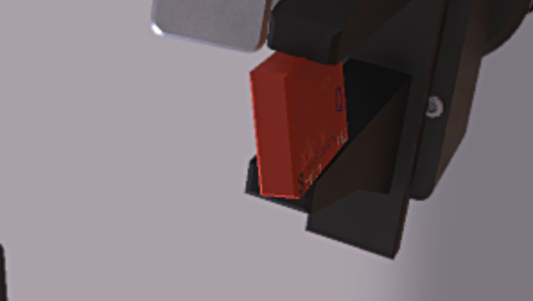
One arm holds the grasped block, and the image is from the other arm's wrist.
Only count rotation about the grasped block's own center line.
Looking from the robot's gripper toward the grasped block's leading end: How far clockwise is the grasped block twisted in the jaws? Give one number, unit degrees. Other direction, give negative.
+14
